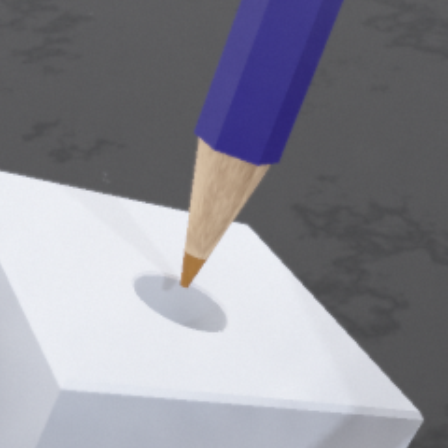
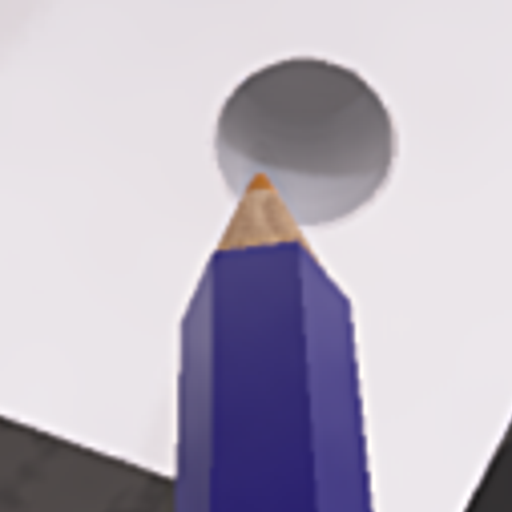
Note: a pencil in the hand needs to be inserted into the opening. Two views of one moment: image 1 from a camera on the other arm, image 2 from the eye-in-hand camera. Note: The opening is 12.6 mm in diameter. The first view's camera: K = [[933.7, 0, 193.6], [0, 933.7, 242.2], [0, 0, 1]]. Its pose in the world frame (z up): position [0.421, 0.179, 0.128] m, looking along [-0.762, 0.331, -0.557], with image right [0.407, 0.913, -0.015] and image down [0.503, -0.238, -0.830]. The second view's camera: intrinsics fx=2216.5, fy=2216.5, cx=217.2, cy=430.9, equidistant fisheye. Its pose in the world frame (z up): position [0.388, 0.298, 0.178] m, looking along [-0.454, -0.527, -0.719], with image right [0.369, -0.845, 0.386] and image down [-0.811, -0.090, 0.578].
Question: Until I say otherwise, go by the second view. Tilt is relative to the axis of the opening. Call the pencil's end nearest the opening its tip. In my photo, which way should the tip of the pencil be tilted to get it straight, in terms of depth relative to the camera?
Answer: Away from the camera
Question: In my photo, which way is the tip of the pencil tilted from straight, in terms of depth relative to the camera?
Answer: Toward the camera
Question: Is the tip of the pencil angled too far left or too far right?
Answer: Too far left
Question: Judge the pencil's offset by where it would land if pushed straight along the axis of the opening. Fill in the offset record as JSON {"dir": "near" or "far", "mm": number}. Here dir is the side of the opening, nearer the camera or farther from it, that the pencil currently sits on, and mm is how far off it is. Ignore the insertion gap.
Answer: {"dir": "far", "mm": 3}
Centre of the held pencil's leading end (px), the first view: (184, 285)
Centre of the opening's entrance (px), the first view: (182, 300)
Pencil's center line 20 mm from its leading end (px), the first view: (238, 141)
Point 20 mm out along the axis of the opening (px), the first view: (250, 157)
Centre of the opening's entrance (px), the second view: (303, 145)
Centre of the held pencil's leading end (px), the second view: (260, 179)
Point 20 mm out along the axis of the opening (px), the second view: (303, 261)
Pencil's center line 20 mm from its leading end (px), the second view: (265, 318)
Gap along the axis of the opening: 0 mm
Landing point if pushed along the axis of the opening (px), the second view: (260, 178)
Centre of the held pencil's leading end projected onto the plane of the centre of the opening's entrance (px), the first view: (183, 287)
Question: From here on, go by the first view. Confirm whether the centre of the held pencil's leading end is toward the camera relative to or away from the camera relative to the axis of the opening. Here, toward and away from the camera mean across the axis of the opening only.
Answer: Away
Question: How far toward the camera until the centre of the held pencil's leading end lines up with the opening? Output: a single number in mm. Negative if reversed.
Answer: +4
